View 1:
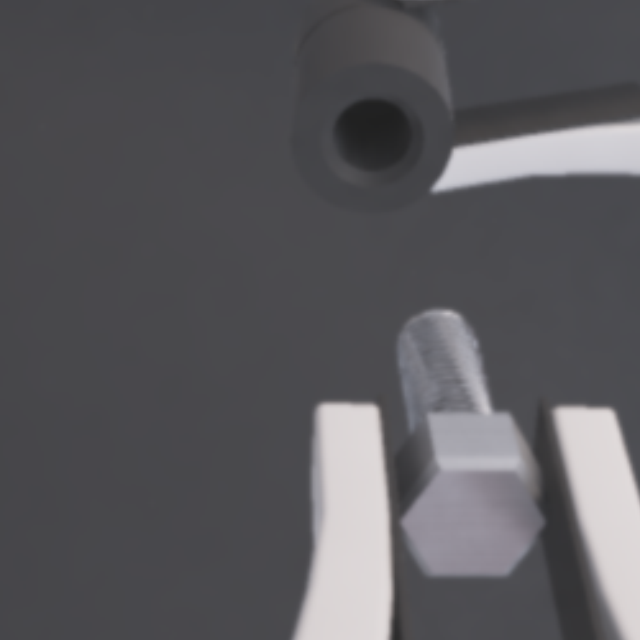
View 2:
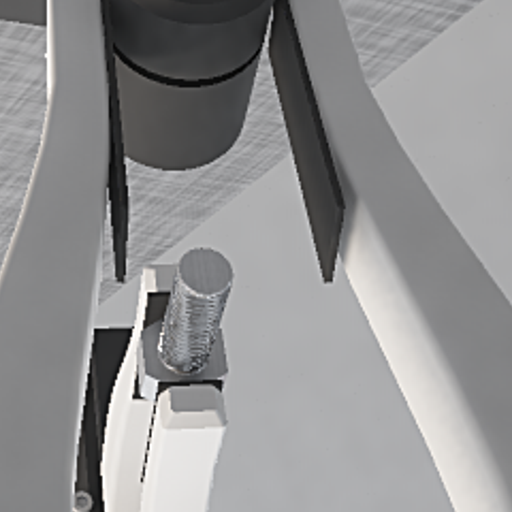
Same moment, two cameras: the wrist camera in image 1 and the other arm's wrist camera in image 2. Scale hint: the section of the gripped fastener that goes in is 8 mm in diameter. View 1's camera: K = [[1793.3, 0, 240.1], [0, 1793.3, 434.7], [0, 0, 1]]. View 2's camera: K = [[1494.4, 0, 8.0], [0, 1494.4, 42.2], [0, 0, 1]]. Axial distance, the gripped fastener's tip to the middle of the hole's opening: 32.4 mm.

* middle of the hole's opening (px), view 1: (372, 140)
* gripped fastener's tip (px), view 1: (435, 343)
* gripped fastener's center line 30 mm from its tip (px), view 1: (470, 512)
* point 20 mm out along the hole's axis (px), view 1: (376, 220)
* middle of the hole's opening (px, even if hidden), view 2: (169, 105)
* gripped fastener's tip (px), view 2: (205, 271)
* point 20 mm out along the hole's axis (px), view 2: (155, 188)
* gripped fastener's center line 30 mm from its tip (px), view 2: (178, 370)
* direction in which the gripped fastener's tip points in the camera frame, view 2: [0.03, -0.63, -0.78]
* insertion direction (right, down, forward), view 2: [0.01, -0.59, -0.81]
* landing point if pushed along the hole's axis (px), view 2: (235, 145)
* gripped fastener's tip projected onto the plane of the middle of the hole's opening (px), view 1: (422, 200)

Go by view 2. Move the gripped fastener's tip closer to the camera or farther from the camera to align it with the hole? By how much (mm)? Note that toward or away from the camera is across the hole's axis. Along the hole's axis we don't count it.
farther, 3.8 mm

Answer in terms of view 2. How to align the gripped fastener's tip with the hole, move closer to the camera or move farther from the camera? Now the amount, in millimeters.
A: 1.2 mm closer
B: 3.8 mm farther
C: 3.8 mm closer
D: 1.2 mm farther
B

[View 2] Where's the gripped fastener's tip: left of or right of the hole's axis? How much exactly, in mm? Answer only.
right, 8.8 mm

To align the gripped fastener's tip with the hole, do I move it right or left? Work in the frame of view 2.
left

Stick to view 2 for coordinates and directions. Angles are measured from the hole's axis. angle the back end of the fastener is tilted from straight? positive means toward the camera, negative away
+3.3°

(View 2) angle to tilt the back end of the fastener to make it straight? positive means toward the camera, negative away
-3.3°

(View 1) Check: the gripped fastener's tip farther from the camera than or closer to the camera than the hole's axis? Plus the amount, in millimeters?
farther, 8.1 mm
